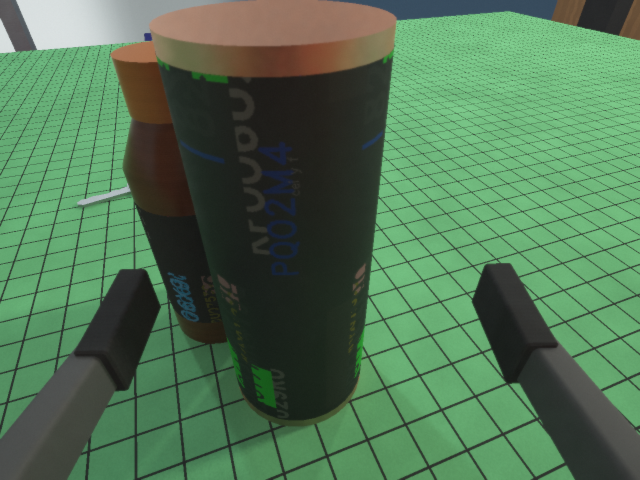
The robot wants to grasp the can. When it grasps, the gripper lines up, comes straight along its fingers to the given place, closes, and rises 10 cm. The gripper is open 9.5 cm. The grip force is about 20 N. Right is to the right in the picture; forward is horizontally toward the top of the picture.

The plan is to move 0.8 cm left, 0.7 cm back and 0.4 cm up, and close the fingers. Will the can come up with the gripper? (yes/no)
no
